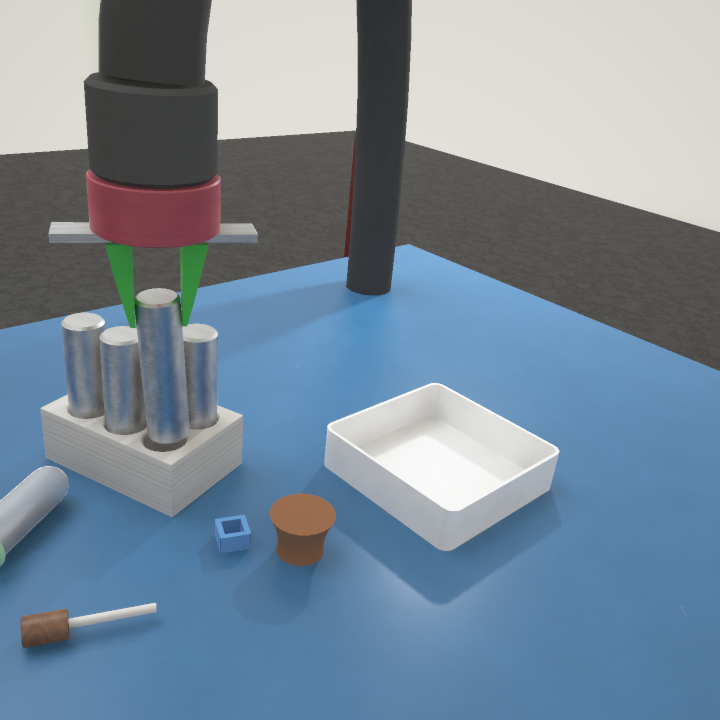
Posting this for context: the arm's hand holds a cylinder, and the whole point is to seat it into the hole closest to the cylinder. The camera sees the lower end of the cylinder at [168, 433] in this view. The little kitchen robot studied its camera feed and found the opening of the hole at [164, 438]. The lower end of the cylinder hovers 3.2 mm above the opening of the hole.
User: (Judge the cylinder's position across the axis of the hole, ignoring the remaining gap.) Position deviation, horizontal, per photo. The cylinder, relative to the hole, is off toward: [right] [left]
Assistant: Right
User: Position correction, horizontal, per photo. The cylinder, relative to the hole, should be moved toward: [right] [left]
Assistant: Left
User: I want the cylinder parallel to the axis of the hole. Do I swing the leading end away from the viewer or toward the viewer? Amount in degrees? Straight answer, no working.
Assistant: Toward, 1°
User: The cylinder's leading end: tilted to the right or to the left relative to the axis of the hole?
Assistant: Right
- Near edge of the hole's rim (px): [164, 450]
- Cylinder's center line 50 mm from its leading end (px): [163, 371]
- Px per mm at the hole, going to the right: 1.5
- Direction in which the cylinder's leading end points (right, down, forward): [-0.05, 0.88, 0.48]
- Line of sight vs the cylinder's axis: 56°
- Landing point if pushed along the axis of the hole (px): [169, 437]
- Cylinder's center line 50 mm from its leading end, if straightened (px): [167, 369]
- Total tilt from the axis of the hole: 3°
